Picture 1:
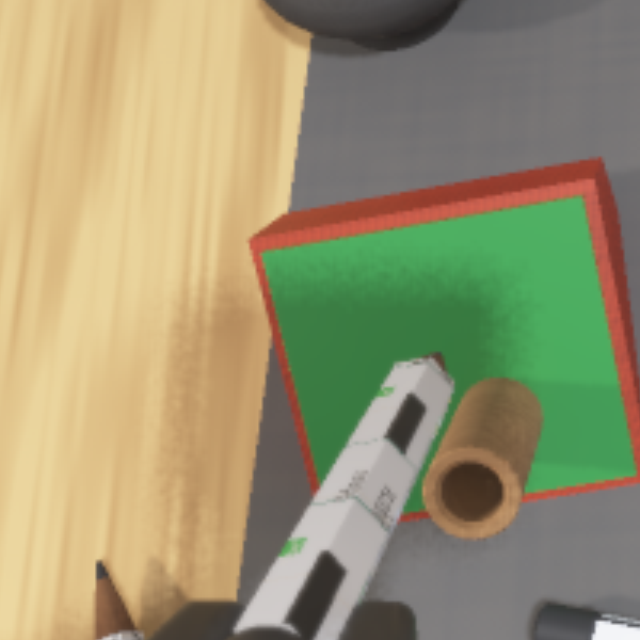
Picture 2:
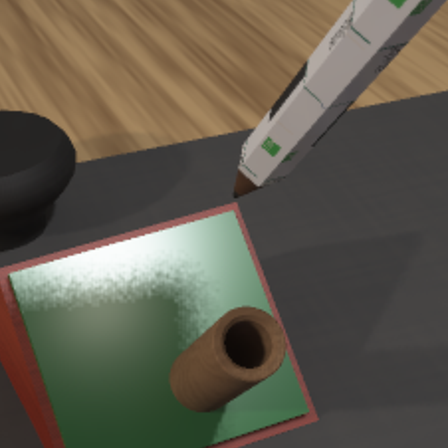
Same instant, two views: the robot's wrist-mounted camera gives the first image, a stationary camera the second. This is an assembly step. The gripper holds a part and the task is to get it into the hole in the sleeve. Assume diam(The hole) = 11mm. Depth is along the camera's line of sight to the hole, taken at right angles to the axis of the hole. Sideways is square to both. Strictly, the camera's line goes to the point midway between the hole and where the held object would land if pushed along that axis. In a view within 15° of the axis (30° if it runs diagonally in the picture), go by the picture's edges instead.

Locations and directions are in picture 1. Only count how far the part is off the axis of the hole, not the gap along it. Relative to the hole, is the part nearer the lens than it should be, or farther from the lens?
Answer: Nearer
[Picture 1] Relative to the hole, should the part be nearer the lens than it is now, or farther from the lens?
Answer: Farther
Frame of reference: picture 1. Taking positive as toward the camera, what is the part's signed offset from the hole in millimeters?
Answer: +25.5 mm
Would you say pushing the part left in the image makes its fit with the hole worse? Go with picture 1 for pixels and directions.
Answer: Yes
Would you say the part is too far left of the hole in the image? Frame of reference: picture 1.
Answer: Yes
